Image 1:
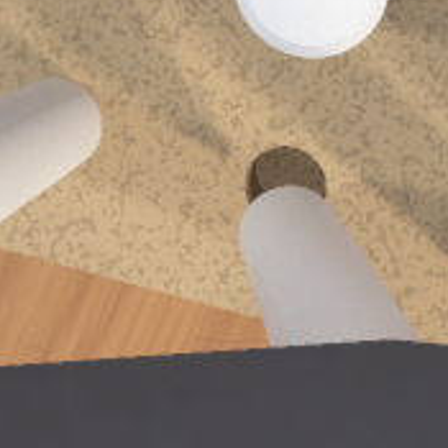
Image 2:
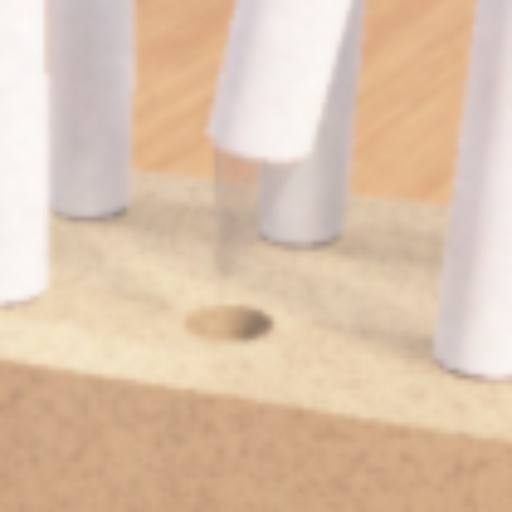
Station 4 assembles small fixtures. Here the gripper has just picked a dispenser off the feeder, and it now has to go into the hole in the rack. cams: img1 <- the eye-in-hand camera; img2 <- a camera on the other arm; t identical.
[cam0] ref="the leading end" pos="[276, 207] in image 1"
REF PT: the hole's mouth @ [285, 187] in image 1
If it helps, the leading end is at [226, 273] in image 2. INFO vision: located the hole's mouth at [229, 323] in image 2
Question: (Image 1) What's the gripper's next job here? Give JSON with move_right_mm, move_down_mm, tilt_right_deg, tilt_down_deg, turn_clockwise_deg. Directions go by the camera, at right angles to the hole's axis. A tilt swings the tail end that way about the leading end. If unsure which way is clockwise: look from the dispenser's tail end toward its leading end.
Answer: {"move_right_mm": 0.7, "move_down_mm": -1.5, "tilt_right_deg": -10, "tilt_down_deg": -1, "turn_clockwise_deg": 0}
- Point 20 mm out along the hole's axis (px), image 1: [273, 215]
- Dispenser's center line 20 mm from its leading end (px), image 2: [265, 115]
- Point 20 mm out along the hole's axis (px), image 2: [237, 168]
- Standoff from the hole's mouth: 7.3 mm
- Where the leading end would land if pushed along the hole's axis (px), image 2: [223, 328]
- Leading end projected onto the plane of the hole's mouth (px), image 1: [281, 197]

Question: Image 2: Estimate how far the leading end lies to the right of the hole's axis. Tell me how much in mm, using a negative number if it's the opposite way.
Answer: -0.7

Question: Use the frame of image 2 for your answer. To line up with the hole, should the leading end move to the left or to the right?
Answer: Right
